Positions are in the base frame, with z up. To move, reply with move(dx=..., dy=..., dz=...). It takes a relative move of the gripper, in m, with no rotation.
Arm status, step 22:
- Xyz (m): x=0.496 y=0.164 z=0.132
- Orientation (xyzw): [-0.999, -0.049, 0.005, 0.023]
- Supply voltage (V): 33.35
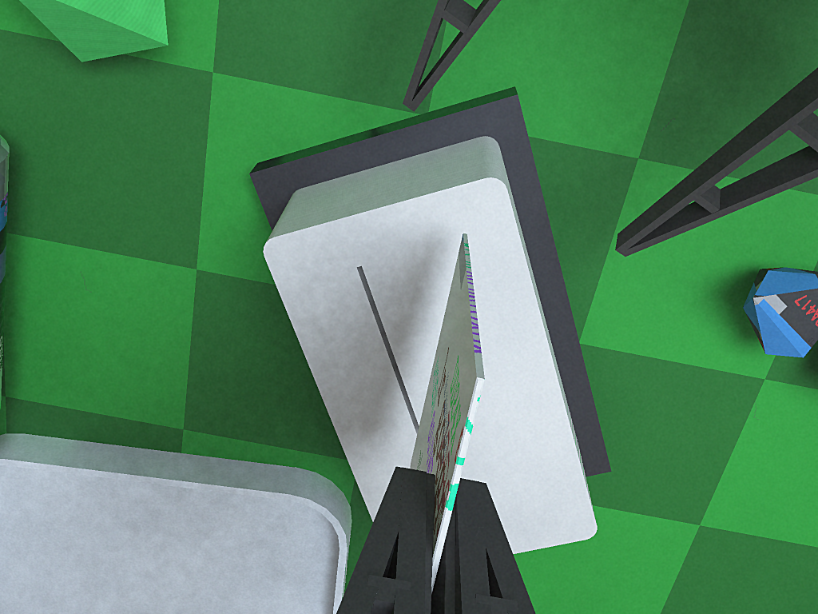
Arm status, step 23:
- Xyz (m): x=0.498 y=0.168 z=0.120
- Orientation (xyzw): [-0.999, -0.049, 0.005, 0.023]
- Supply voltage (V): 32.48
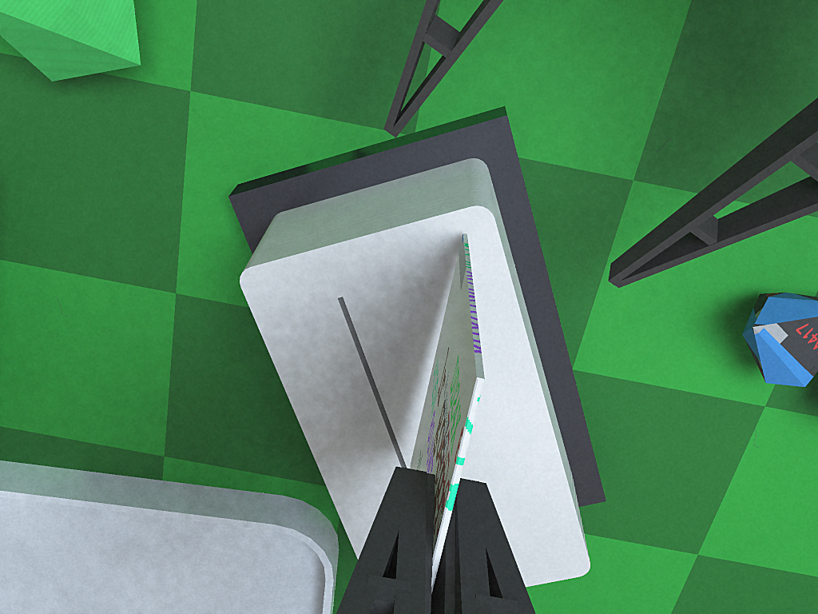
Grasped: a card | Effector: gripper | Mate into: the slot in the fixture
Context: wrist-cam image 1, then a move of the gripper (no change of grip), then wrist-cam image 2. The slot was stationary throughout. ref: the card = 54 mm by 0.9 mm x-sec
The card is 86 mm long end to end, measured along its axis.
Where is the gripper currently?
x=0.498 y=0.168 z=0.120

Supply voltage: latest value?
32.48 V

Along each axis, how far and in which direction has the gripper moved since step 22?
x=0.002 y=0.004 z=-0.012

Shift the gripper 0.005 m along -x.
move(dx=-0.005, dy=0.000, dz=0.000)
